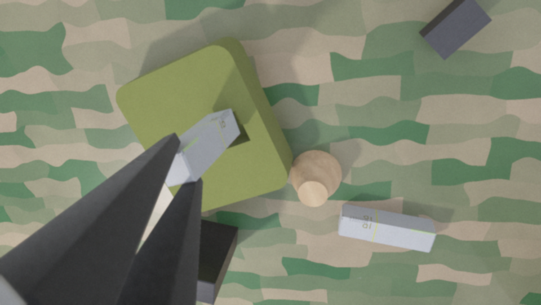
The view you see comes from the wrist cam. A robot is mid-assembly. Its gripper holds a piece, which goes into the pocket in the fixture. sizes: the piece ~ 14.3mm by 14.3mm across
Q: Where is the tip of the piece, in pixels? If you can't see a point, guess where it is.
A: (224, 123)
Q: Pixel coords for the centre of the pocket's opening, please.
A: (228, 131)
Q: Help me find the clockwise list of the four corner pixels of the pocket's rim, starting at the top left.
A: (206, 121), (235, 110), (250, 140), (221, 150)
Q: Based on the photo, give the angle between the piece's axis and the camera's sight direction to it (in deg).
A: 30.1°
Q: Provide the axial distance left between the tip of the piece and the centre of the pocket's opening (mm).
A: 3 mm
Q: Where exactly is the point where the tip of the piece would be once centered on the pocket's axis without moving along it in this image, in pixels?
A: (227, 133)
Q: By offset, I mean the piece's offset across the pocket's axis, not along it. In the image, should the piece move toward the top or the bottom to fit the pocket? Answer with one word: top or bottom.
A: bottom
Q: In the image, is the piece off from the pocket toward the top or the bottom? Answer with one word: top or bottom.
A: top
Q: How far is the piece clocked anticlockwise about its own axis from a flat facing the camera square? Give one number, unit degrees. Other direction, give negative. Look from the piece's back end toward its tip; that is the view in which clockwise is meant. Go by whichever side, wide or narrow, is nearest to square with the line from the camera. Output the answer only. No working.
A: -24.9
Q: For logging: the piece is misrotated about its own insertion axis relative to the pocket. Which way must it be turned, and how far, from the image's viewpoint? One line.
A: counterclockwise 4.9 degrees
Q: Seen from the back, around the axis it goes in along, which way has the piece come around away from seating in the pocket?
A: Clockwise
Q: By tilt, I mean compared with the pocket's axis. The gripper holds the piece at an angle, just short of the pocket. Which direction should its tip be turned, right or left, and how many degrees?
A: Left, 5.3 degrees
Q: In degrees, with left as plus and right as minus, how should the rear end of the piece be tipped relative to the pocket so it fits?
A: -5.3°
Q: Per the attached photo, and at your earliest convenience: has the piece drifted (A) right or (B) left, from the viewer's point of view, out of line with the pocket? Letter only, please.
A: B
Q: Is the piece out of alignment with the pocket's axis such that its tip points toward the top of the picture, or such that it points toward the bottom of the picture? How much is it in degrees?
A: Down, 1.9°
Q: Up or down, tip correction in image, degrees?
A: Up 1.9°
